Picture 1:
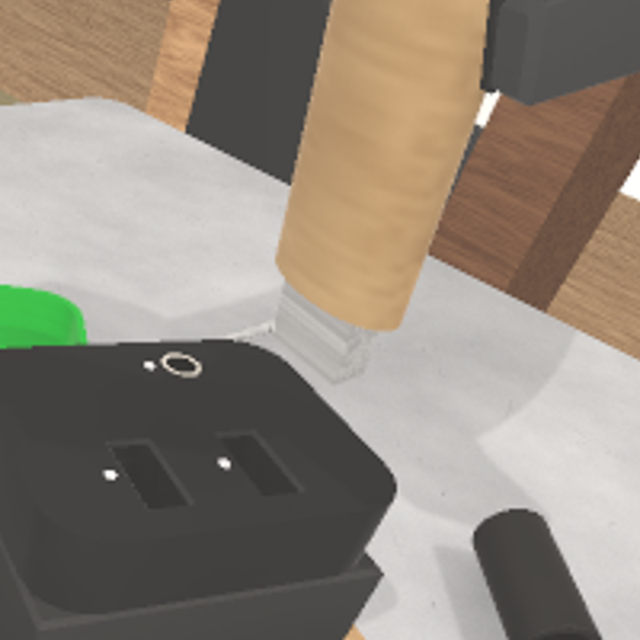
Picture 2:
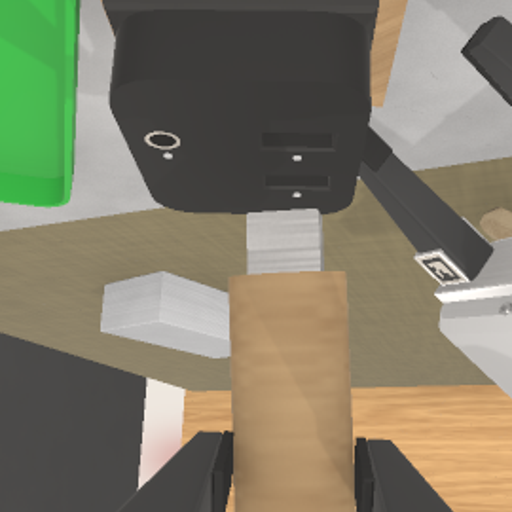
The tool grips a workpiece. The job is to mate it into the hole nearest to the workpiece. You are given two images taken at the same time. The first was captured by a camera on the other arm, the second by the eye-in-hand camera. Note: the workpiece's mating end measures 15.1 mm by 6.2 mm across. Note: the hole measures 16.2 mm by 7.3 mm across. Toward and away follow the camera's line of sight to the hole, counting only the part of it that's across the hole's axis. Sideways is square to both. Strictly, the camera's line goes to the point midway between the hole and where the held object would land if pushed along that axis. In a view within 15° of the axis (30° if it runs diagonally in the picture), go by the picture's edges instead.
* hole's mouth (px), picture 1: (259, 461)
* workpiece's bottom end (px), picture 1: (315, 356)
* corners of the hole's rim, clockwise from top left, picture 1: (219, 434), (253, 431), (301, 489), (265, 493)
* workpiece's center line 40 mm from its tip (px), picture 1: (389, 102)
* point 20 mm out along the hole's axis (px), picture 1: (301, 361)
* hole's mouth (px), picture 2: (297, 142)
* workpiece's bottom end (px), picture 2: (284, 213)
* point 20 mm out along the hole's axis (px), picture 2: (296, 225)
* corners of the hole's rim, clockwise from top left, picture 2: (261, 134), (334, 135), (333, 150), (262, 149)
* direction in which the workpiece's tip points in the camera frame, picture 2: [-0.03, -0.99, 0.10]
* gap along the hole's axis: 19.1 mm
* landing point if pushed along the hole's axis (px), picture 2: (286, 131)
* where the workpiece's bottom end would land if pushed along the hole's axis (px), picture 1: (275, 450)

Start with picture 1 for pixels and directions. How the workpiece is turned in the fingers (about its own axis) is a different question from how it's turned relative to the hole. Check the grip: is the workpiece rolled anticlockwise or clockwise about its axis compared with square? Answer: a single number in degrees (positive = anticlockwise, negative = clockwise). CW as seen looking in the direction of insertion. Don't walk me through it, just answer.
9

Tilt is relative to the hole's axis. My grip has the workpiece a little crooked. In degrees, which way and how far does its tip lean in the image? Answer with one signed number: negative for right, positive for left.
-6°

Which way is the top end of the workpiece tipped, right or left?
It's tipped left.

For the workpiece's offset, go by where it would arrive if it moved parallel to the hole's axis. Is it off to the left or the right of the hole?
right

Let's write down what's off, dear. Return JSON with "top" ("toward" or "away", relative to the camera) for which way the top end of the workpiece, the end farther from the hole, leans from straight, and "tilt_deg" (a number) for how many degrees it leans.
{"top": "toward", "tilt_deg": 11}

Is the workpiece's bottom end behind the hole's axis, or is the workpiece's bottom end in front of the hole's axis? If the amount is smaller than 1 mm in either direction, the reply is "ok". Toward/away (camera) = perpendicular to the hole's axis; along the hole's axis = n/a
behind

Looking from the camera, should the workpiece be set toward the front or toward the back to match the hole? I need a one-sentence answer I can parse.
It should be set toward the front.

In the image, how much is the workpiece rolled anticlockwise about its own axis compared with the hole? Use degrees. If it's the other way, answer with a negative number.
9

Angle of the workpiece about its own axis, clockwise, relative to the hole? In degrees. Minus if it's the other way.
-9

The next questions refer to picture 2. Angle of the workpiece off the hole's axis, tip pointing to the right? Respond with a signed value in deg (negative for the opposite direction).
-3
